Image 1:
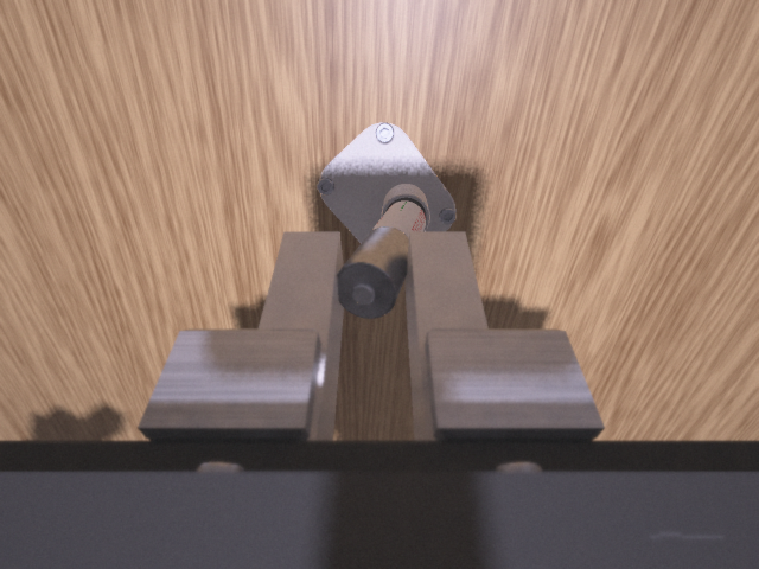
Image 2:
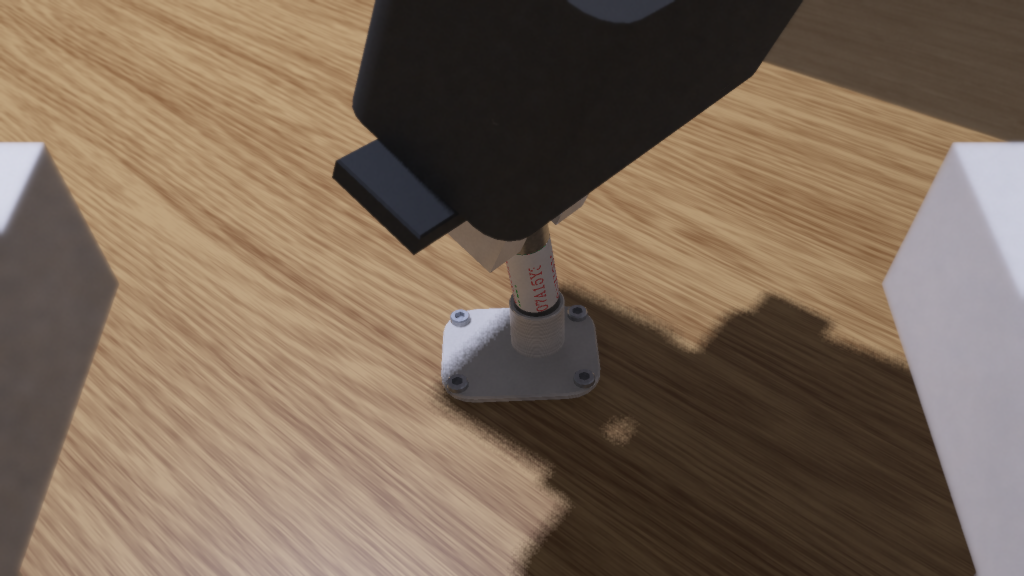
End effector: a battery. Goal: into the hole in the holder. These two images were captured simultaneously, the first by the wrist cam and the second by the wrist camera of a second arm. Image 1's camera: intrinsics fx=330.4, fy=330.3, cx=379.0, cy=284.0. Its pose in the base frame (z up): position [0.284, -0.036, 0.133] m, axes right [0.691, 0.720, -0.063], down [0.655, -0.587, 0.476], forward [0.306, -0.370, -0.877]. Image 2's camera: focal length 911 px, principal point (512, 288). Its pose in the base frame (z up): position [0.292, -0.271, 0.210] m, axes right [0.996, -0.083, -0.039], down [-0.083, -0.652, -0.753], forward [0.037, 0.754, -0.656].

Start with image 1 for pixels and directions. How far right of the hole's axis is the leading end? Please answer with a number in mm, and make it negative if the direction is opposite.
-0.1

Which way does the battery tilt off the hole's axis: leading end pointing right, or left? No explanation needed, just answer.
Right

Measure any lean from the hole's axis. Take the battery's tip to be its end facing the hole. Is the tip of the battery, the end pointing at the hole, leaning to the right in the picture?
Yes

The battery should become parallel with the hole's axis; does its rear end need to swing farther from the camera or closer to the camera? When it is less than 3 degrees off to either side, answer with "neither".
neither

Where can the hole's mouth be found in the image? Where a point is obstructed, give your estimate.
(405, 218)

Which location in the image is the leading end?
(405, 221)

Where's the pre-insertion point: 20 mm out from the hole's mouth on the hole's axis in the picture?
(405, 238)

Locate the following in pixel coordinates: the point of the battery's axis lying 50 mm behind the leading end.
(364, 292)

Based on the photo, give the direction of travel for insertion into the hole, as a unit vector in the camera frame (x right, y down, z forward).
[0.06, -0.48, 0.88]

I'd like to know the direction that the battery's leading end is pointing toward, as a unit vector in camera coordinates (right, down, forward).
[0.25, -0.47, 0.85]

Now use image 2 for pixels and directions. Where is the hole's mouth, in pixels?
(536, 300)

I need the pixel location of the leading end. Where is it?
(536, 295)

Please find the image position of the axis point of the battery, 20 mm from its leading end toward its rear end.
(528, 252)

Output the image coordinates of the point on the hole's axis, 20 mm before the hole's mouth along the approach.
(535, 250)

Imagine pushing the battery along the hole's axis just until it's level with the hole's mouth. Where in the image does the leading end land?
(536, 300)

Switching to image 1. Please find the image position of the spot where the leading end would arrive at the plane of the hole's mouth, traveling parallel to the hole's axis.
(405, 219)
